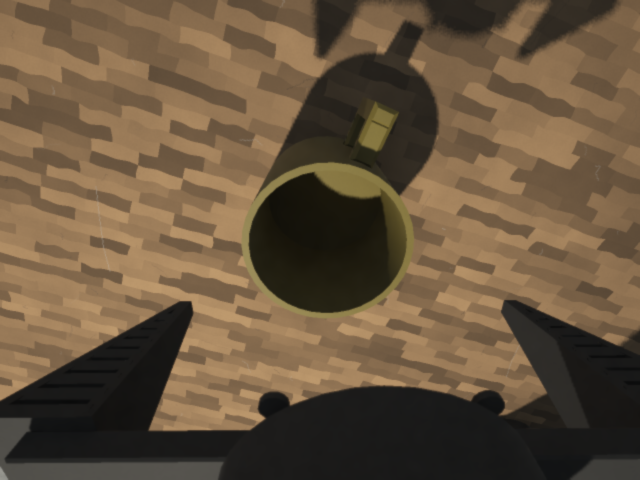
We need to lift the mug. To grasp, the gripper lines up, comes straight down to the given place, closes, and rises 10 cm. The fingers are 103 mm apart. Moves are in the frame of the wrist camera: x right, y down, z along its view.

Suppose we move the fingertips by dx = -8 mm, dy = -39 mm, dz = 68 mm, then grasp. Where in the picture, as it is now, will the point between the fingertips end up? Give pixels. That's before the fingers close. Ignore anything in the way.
(321, 208)

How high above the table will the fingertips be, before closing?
60 mm

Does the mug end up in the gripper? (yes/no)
yes
